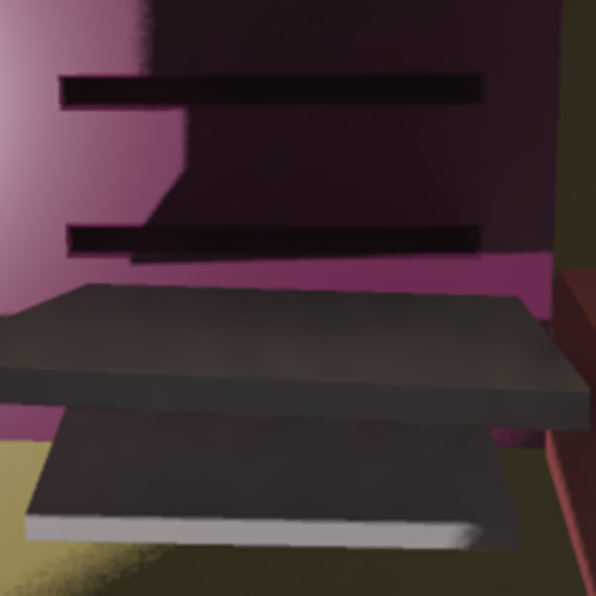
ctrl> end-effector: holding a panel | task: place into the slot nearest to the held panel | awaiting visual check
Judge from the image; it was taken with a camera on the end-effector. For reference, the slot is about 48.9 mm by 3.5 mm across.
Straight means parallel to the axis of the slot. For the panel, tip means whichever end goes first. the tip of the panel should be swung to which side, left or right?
left
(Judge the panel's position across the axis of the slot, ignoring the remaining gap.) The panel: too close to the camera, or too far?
Too far
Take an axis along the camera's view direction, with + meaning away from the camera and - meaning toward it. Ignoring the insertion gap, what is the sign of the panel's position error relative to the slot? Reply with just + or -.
+
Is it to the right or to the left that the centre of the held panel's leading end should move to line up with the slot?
left
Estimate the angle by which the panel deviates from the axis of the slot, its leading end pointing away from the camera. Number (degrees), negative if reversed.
16
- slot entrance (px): (271, 241)
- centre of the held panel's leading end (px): (296, 301)
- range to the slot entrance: 14.3 cm
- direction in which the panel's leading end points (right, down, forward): [0.16, 0.08, 0.98]
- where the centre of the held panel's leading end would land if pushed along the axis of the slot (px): (296, 268)
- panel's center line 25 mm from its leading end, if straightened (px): (298, 412)
